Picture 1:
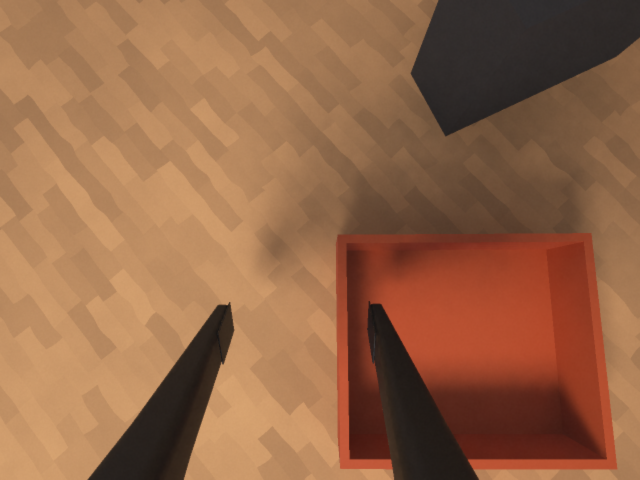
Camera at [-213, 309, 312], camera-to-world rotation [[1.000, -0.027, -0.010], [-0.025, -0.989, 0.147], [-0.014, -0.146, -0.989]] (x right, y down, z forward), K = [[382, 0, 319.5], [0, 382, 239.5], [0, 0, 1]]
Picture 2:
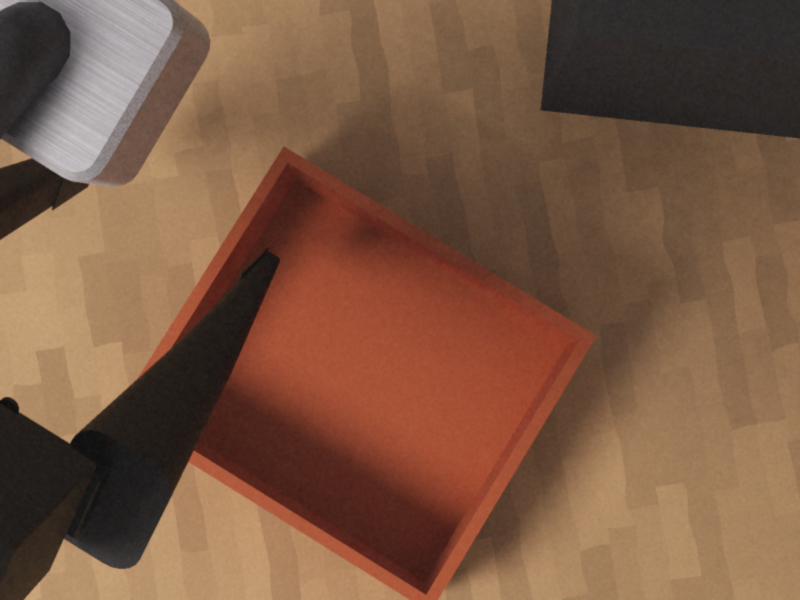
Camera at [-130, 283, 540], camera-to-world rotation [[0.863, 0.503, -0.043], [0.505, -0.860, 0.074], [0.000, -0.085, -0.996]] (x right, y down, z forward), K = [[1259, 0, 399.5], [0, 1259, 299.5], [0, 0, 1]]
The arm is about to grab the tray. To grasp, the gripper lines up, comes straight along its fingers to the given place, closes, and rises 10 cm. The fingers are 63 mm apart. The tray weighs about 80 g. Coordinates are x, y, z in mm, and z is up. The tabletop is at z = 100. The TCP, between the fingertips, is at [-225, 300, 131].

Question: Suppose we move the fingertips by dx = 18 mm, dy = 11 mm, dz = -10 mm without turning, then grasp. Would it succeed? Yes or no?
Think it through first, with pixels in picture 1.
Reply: Open fingertips: [273, 292] and [400, 291]
Their height above the table: 21 mm
Way in: clear.
The fingers overlap it by 21 mm from their tips.
Width at the pads: 3 mm
Once gripped, the pads press on it head-on.
Weight: about 80 g
Center of mass: [454, 340]
The pads can hold that.
Answer: Yes
